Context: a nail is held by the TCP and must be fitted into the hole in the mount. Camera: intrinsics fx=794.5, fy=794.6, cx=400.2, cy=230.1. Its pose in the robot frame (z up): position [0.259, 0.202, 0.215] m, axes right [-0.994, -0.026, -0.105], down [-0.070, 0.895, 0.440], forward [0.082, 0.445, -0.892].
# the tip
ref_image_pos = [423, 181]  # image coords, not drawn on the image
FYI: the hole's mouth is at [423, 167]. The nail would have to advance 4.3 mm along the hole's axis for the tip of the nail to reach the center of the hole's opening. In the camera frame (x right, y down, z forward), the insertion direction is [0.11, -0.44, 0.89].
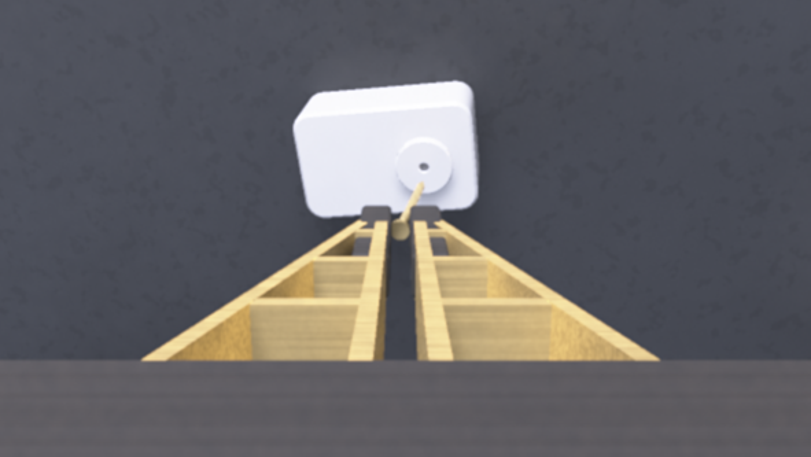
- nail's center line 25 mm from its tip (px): [403, 222]
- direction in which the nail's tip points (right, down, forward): [0.21, -0.44, 0.87]
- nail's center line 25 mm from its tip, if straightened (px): [414, 222]
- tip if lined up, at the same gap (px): [422, 173]

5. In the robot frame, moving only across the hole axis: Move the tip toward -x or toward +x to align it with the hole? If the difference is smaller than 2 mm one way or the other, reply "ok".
ok

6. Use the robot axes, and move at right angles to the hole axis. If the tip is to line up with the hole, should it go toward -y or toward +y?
-y

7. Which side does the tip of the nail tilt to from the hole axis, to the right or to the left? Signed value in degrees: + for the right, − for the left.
6

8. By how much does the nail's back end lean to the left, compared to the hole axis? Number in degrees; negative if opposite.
6

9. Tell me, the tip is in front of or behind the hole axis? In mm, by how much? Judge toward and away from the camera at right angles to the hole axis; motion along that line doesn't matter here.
behind, 2.0 mm

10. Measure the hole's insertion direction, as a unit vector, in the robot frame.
[0.00, 0.00, -1.00]

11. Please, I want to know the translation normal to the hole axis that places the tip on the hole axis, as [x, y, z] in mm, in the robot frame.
[0.3, -2.1, 0.0]

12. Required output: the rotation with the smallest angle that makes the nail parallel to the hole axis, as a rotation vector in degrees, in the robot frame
[1, -6, 0]
